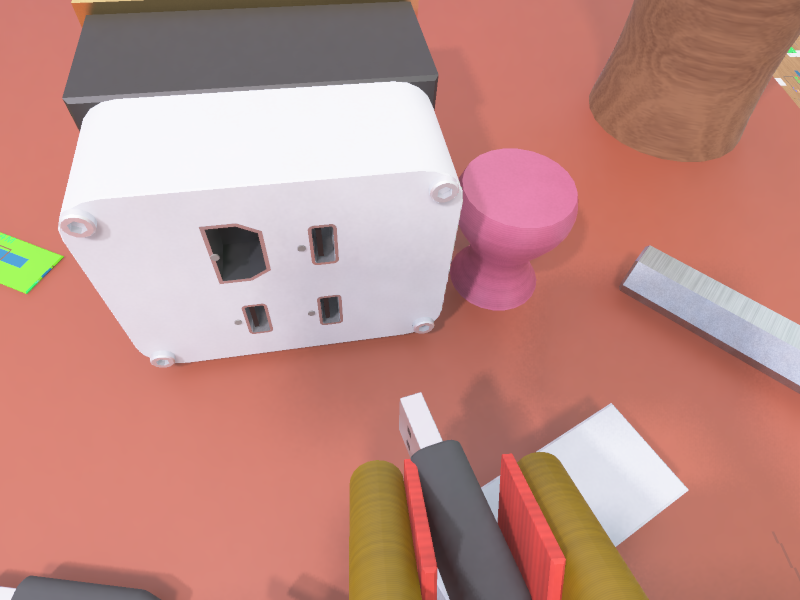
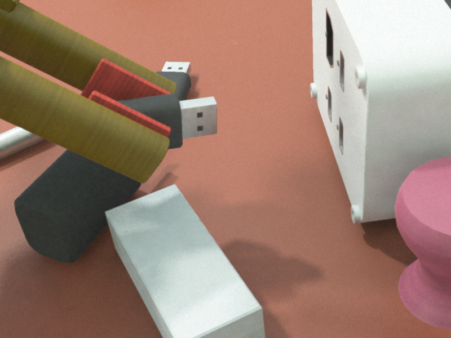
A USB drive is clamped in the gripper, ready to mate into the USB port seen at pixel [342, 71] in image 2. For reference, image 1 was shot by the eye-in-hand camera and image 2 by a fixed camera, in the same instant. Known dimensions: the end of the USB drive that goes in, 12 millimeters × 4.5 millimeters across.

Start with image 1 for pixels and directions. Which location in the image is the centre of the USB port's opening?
(323, 245)
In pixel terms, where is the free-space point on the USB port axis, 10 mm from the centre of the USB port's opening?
(328, 277)
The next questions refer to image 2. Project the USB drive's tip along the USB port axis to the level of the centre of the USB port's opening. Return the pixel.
(350, 97)
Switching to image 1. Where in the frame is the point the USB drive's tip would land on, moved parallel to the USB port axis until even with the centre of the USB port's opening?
(375, 245)
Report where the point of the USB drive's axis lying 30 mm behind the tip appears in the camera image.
(472, 561)
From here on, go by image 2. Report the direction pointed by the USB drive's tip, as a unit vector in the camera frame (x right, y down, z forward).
[0.97, -0.15, 0.20]
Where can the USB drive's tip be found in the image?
(215, 115)
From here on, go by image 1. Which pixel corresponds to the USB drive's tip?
(409, 410)
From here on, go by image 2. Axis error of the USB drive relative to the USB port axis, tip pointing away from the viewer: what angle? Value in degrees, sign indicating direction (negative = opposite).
11
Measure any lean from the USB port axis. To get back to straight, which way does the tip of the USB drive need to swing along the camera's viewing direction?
Toward the camera
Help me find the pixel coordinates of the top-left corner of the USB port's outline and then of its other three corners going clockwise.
(340, 51), (344, 59), (343, 90), (340, 82)
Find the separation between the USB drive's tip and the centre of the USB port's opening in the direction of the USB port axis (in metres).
0.0441 m
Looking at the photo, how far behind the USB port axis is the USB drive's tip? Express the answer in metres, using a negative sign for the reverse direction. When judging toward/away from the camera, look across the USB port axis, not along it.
-0.0091
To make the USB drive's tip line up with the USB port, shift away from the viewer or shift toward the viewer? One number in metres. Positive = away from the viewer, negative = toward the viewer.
0.0091
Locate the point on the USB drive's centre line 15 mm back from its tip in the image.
(169, 121)
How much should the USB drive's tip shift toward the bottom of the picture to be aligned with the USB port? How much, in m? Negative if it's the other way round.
-0.0088
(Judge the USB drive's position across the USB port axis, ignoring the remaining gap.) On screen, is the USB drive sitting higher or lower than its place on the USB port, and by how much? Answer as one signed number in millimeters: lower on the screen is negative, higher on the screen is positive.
-8.8 mm
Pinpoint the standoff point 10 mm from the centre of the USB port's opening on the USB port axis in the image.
(312, 75)
